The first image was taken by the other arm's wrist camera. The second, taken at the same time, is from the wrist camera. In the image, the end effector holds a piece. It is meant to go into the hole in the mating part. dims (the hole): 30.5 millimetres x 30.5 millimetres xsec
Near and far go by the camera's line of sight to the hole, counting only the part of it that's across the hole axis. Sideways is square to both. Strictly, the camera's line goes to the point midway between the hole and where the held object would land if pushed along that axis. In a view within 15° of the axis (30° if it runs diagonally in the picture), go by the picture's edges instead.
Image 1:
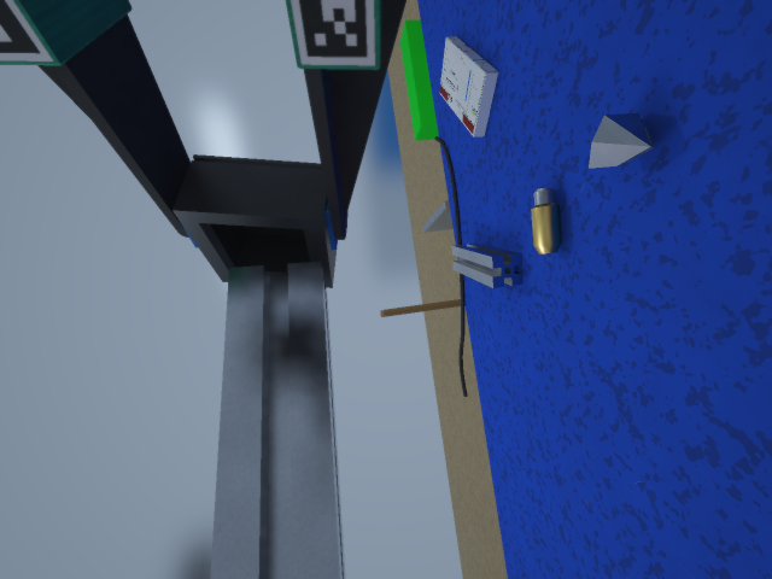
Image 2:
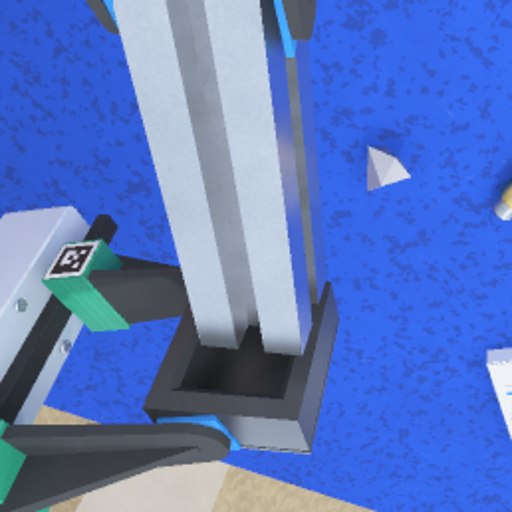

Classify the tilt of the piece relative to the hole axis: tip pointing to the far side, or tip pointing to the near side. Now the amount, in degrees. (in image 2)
5.8° to the near side

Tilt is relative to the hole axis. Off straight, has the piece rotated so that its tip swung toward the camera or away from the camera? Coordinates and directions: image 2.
Toward the camera

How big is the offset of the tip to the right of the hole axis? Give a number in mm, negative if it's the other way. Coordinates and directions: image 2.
9.6

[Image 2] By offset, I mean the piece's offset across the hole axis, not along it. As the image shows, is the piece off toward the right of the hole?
Yes

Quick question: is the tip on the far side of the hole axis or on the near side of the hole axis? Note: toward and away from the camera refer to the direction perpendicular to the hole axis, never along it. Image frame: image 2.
far side

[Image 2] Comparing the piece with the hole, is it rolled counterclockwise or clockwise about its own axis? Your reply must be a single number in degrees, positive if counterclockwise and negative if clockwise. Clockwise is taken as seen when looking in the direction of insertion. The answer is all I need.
-0.4

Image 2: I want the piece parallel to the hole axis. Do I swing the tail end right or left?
left

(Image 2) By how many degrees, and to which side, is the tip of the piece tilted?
7.3° to the left

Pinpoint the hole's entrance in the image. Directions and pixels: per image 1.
[265, 255]

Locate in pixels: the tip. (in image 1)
[284, 283]

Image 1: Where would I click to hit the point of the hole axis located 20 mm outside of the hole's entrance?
[254, 305]

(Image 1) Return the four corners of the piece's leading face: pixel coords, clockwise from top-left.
[229, 267], [321, 261], [327, 296], [252, 302]

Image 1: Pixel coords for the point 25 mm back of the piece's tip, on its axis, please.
[284, 349]

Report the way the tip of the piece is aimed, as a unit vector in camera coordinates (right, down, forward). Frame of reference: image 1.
[-0.12, -0.90, 0.41]

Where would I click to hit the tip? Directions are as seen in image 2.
[267, 309]

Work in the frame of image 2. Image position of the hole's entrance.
[244, 339]

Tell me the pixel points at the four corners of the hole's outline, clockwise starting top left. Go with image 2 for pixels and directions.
[214, 293], [304, 299], [278, 392], [177, 383]

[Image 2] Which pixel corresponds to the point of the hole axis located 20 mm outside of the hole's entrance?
[228, 303]

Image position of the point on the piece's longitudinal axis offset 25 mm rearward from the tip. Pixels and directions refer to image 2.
[258, 250]

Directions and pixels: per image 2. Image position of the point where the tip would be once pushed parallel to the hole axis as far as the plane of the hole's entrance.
[272, 322]

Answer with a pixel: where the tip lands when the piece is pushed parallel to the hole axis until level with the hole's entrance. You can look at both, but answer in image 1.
[287, 266]
